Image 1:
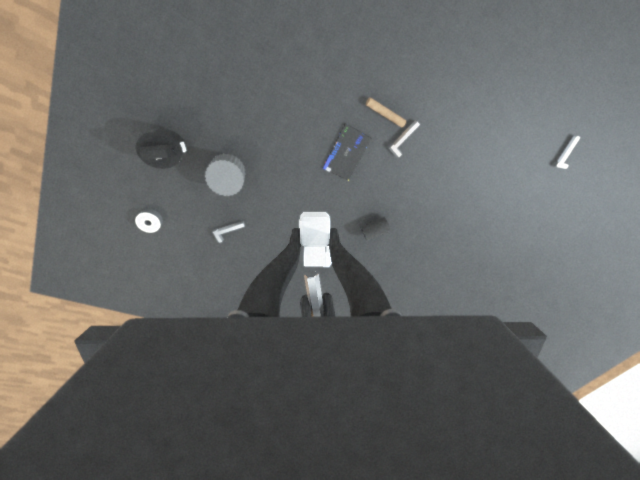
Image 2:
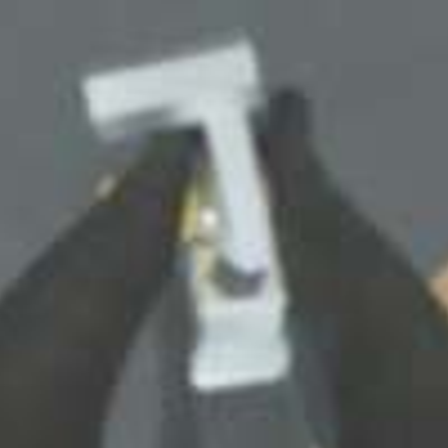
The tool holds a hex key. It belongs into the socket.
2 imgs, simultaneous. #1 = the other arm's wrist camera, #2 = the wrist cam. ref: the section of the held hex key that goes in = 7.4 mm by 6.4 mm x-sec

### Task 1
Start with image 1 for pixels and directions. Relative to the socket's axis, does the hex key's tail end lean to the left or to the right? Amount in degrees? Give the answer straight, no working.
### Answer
7 deg right
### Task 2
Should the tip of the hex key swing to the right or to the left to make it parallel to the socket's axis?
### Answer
right
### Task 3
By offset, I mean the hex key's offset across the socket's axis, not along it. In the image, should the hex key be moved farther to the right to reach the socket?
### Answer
Yes
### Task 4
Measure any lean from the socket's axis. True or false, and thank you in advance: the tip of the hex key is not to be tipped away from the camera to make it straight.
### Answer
False
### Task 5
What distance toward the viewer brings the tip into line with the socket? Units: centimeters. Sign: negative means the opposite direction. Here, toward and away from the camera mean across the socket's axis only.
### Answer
0.03
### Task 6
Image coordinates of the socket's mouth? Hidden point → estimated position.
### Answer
[314, 262]
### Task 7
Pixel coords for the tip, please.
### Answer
[311, 274]
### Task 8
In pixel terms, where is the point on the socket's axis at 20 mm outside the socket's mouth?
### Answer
[315, 297]
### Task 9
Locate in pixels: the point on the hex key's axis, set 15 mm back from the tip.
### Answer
[315, 298]
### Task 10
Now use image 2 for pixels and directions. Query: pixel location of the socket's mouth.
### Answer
[237, 274]
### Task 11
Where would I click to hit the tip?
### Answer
[253, 247]
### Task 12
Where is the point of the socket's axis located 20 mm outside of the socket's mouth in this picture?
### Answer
[241, 198]
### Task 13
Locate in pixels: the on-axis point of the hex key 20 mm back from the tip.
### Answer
[233, 157]
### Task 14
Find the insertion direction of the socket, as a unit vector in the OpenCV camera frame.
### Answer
[-0.05, 0.49, 0.87]
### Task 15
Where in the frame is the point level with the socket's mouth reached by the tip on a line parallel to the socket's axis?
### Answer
[252, 269]
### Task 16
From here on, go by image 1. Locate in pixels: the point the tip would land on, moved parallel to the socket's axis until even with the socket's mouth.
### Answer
[311, 262]
